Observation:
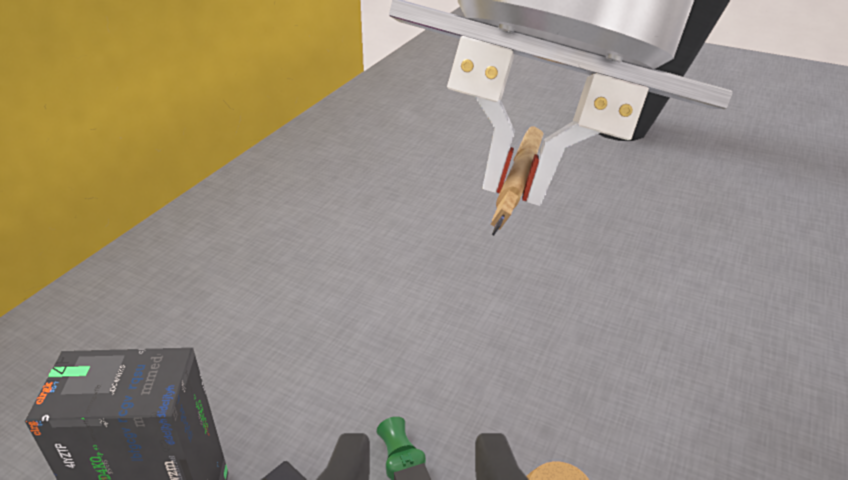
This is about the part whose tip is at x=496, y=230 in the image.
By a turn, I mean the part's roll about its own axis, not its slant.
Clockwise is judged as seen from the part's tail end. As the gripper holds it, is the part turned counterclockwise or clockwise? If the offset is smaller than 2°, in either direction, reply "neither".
Counterclockwise
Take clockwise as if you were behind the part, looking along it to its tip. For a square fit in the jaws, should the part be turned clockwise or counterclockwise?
Clockwise
